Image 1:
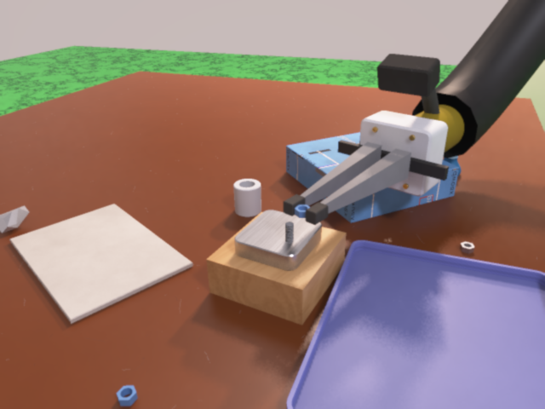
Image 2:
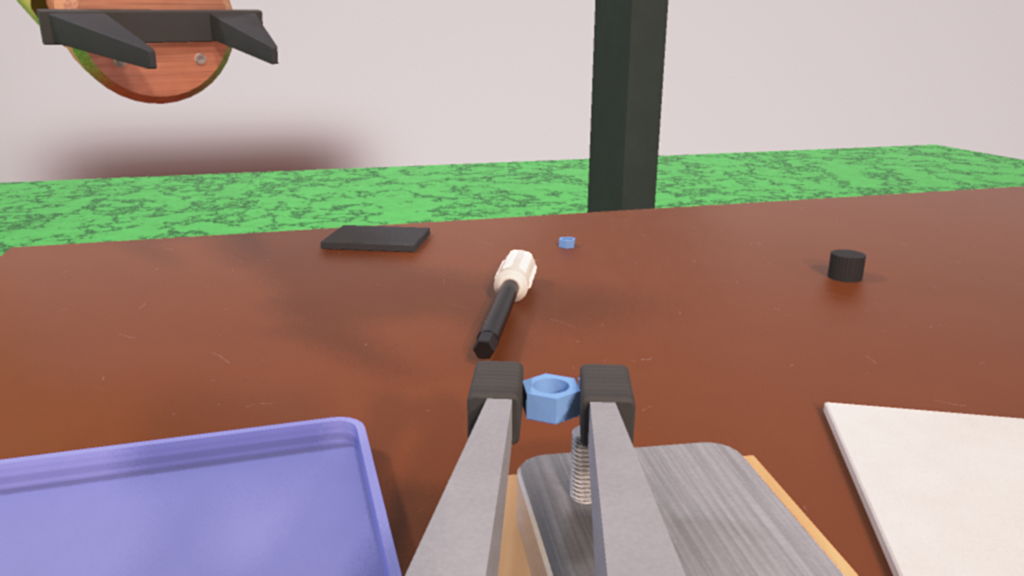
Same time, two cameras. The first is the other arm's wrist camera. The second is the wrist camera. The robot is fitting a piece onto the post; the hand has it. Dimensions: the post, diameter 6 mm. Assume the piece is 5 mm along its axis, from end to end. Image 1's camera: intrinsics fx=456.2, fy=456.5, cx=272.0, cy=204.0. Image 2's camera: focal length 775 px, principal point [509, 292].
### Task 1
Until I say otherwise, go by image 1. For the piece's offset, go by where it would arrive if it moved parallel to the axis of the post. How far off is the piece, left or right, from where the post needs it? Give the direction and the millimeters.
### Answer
9.1 mm right
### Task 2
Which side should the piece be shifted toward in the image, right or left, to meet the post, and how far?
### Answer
Left, 9.1 mm
